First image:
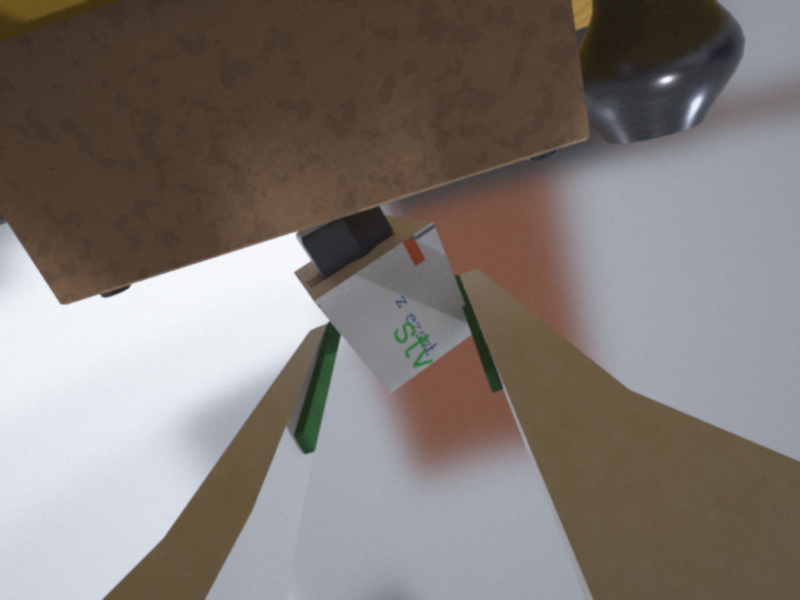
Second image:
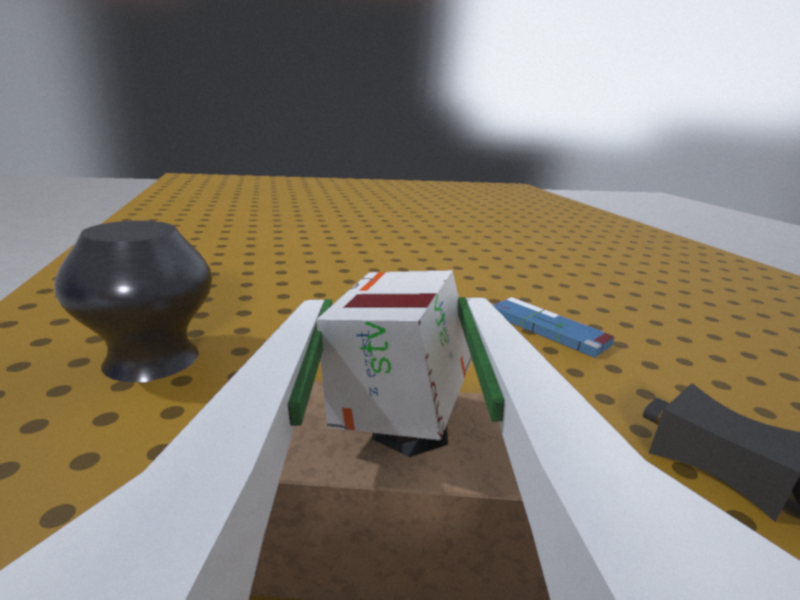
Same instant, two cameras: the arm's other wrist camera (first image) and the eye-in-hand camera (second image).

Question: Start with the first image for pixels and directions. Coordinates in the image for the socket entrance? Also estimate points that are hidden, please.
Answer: [327, 203]

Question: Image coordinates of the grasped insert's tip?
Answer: [331, 214]

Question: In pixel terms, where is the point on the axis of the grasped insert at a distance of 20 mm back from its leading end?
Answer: [383, 297]

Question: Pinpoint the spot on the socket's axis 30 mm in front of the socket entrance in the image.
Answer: [376, 338]

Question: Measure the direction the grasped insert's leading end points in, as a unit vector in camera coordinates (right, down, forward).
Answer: [-0.48, -0.80, -0.36]

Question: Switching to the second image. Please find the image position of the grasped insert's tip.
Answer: [410, 419]

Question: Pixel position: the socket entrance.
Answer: [410, 427]

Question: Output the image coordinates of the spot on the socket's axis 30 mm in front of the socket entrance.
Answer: [420, 311]

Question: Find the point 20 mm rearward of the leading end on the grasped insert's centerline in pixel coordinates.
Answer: [398, 344]

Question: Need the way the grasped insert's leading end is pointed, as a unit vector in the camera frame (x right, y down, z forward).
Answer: [0.14, 0.92, 0.37]

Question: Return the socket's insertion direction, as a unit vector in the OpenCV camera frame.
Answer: [-0.07, 0.92, 0.39]

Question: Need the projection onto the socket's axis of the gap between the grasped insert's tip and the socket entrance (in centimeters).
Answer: 0.22 cm

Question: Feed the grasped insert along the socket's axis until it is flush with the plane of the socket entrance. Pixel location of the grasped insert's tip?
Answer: [410, 427]

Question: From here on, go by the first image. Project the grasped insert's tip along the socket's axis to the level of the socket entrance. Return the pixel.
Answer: [327, 203]

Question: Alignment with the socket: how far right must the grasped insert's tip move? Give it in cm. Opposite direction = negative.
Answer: -0.01

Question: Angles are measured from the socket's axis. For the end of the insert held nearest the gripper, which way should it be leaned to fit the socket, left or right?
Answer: left

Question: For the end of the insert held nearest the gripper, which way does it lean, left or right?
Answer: right

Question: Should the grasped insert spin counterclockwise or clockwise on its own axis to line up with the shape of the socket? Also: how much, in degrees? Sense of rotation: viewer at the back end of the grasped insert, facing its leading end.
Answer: counterclockwise, 17 deg

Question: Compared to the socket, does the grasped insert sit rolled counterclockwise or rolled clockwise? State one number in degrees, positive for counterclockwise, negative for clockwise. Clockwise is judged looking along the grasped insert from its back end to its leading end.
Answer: -17
